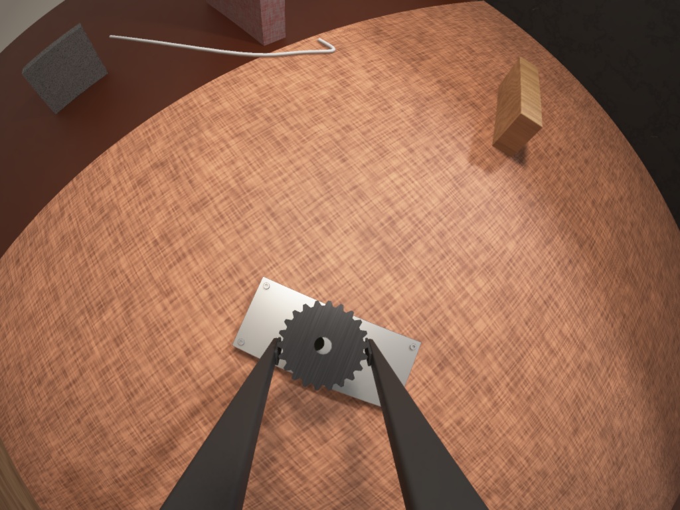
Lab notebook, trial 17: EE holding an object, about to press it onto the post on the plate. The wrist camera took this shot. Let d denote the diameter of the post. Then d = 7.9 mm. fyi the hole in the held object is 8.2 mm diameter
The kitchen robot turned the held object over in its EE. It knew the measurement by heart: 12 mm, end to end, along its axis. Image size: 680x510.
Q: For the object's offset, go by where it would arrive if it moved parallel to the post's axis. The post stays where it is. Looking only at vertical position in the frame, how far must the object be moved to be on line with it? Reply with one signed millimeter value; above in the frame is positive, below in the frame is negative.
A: +1 mm
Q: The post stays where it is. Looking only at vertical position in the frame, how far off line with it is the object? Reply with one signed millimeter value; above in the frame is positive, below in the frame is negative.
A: -1 mm
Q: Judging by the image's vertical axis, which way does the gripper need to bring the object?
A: Up
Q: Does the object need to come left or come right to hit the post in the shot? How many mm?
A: Left, 3 mm
